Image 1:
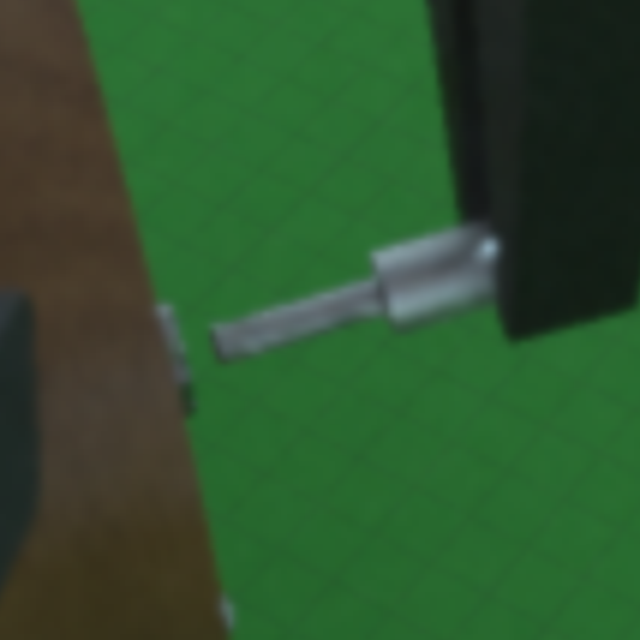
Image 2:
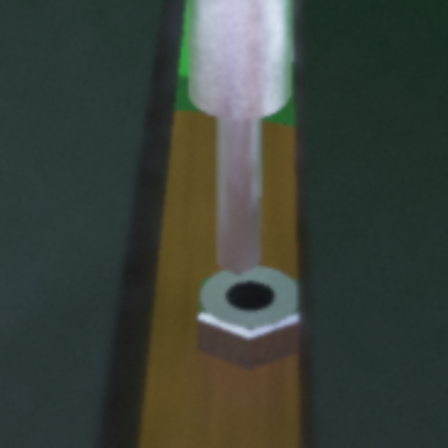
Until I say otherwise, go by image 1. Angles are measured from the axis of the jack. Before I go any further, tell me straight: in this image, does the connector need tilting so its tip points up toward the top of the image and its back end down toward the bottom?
Yes

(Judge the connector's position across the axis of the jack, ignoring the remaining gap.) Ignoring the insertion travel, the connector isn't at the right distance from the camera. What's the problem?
It's too far from the camera.

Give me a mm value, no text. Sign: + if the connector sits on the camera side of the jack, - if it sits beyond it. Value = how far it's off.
-0.8

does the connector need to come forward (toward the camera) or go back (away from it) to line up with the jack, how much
forward, 0.8 mm

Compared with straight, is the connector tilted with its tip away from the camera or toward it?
It's tilted with its tip away from the camera.

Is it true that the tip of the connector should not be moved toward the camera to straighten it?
No

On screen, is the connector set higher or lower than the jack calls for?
higher

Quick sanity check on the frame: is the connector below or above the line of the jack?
Above

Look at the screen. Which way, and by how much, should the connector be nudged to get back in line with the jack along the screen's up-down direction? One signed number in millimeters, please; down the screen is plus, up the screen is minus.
+0.8 mm
